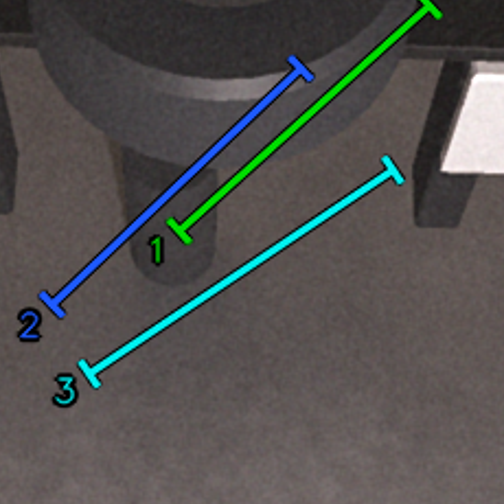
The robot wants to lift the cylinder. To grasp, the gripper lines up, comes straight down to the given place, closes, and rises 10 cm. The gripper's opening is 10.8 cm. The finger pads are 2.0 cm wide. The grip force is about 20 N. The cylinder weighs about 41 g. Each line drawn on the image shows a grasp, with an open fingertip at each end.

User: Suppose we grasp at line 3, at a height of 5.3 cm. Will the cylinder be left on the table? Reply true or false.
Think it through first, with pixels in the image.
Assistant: Open fingertips: (89, 373) and (393, 170)
Way in: clear.
Between the pads: nothing. They close 1.1 cm to the side of it.
Answer: true
